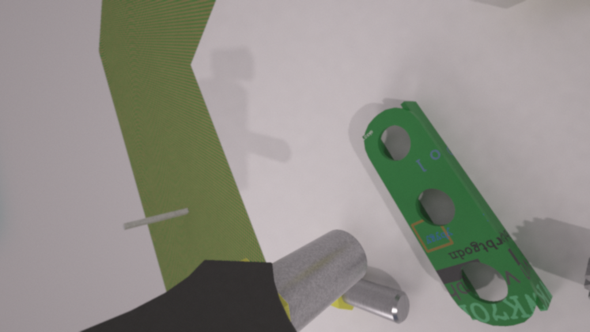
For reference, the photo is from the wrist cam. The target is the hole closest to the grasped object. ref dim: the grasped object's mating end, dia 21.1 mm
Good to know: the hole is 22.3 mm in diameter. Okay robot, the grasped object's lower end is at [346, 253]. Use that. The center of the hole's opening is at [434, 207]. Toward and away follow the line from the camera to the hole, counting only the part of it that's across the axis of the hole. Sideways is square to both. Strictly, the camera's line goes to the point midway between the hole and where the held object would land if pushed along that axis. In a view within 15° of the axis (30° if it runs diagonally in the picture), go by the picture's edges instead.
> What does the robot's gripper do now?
Swing the grasped object's tail end 4 degrees up in the image and 3 degrees farther from the camera, pivoting on its tip. Shift the grasped object 1.0 mm down in the image. Then slide it straight in.
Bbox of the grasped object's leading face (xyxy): [328, 232, 365, 274]
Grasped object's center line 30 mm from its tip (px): [294, 289]
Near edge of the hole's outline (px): [450, 198]
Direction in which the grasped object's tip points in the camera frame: [0.69, -0.17, 0.71]
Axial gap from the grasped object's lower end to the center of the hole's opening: 79.4 mm
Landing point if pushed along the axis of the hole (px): [432, 206]
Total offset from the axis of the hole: 1.1 mm
